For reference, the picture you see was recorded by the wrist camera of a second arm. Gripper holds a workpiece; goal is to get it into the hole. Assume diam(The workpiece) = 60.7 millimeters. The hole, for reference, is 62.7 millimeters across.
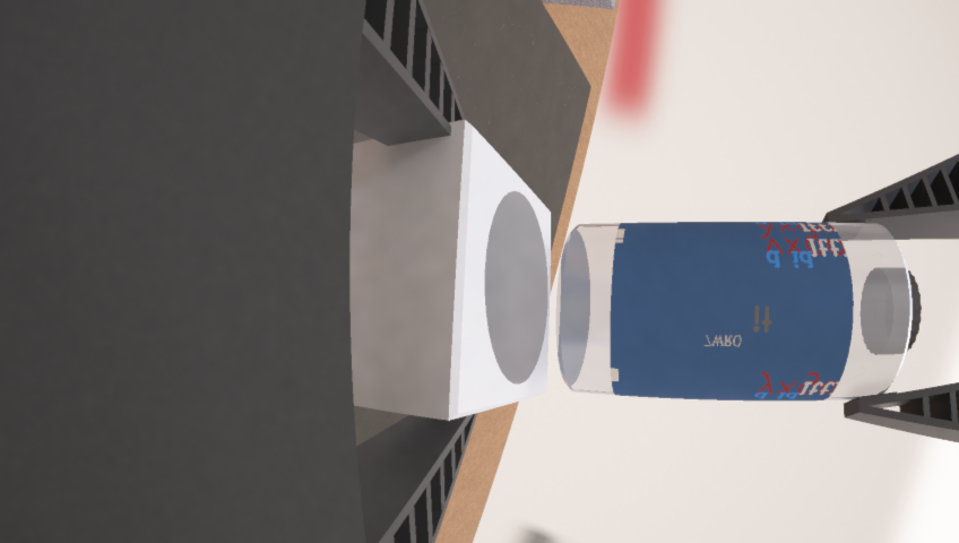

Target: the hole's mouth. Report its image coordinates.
(522, 287)

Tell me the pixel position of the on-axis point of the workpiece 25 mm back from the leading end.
(644, 309)

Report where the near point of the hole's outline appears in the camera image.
(484, 285)

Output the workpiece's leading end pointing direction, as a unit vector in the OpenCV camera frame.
[-0.91, 0.00, 0.42]

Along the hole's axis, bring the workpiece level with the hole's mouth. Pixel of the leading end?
(541, 308)

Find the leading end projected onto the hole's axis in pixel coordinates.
(561, 286)

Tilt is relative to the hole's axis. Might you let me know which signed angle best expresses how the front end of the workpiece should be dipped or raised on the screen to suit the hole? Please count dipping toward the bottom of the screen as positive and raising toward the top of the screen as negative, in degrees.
+2.0°

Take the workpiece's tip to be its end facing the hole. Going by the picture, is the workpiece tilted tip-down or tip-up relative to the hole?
tip-up

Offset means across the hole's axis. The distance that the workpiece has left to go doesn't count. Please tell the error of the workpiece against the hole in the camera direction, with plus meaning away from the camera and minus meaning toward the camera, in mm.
+22.0 mm

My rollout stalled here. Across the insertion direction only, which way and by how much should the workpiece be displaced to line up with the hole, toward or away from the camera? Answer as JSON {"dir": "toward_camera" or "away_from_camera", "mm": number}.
{"dir": "toward_camera", "mm": 22.0}

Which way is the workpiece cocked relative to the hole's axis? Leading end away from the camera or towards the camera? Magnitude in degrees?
0.8° away

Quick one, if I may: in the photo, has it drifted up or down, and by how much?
Down, 7.2 mm
